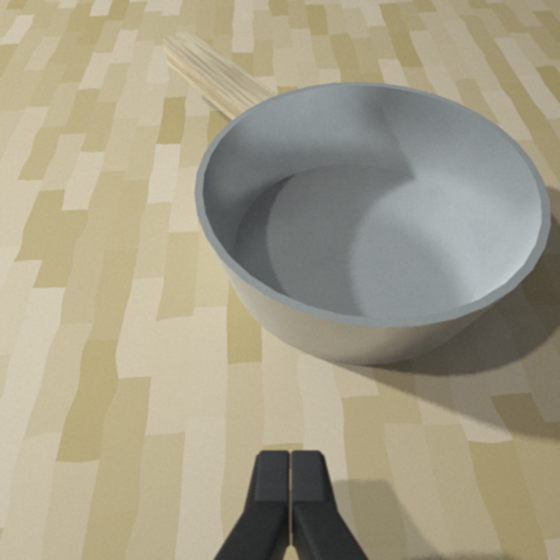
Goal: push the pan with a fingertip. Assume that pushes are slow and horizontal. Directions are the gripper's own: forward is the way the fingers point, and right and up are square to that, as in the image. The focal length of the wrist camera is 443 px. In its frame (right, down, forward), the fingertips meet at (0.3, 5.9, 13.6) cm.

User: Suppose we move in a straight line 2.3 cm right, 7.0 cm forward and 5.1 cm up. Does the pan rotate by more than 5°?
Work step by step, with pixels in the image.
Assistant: The push goes from (290, 472) to (342, 252).
In the image, it goes mostly up.
The center of mass is at (349, 219). Projected to the push's height, it's at (353, 189).
The push's line passes through the center of mass.
Pushing up, through the center of mass, slides it with almost no turn.
Answer: No.
